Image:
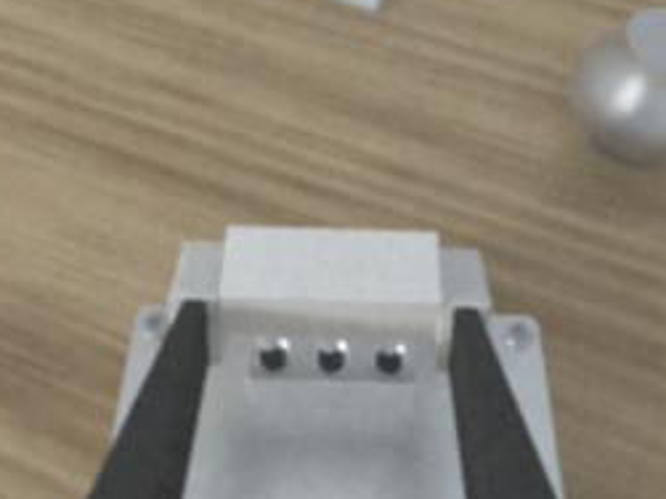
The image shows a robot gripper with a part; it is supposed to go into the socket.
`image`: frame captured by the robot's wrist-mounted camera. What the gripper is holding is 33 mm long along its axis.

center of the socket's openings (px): [331, 357]
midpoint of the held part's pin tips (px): [328, 340]
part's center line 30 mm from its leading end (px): [331, 270]
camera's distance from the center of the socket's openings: 18.8 cm
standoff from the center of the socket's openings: 8.5 mm
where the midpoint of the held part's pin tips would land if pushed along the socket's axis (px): [328, 357]
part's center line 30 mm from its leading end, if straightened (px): [330, 270]
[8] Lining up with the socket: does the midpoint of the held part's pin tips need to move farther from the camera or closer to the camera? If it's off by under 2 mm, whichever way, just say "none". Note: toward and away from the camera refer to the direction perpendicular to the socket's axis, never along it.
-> none
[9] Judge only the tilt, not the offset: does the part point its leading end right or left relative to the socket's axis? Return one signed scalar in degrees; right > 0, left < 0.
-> 0
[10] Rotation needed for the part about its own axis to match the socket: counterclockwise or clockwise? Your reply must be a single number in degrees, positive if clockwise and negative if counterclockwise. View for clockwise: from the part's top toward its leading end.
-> 0
